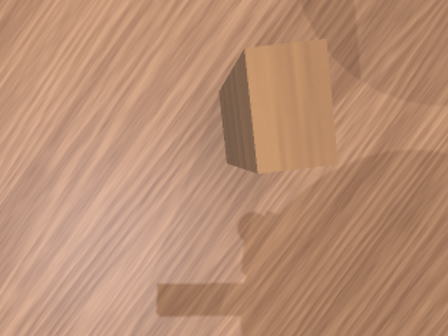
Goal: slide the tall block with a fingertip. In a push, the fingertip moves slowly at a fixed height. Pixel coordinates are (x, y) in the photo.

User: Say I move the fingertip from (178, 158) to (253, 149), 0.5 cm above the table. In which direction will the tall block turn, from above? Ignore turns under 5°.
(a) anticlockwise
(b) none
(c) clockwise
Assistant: a
